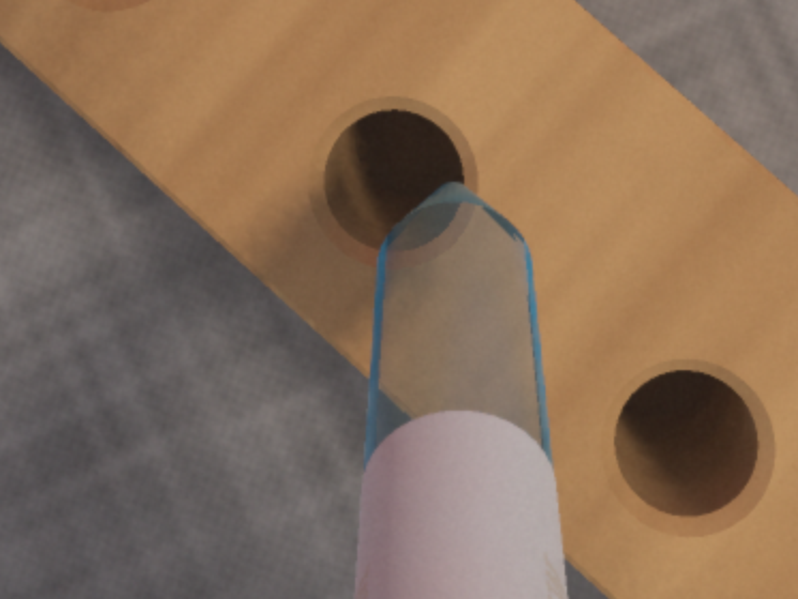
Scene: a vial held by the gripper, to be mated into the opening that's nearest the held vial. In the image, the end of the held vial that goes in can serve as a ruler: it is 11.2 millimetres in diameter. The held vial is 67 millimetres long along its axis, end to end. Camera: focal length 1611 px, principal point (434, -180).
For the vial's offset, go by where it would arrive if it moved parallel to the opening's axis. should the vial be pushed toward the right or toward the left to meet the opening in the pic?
toward the left

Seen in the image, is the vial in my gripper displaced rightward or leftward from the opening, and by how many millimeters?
Rightward, 5.3 mm

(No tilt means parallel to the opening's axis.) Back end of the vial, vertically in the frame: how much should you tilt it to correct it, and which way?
21°, up

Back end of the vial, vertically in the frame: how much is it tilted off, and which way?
21°, down

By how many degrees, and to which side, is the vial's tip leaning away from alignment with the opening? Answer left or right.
2 degrees, left
